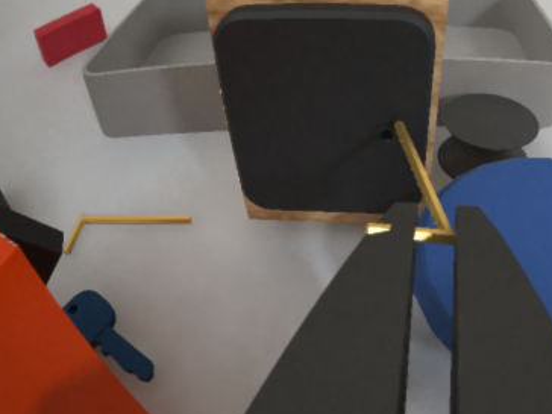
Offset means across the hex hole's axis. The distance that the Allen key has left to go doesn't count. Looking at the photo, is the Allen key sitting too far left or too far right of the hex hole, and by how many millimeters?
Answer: Too far right, 3.2 mm
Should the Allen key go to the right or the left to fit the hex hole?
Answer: It should go to the left.
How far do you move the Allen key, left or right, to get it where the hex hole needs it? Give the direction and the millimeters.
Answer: 3.2 mm left
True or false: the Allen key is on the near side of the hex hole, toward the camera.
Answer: True
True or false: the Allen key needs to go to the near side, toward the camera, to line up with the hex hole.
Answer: False
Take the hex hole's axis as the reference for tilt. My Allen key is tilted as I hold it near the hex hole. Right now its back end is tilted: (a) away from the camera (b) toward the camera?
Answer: b
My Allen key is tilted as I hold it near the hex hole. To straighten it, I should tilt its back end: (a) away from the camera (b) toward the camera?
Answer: a
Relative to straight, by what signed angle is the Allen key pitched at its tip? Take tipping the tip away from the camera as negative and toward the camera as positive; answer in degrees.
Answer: -8°
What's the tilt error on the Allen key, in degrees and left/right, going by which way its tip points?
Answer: 13° left
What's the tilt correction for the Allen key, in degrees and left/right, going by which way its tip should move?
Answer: 13° right
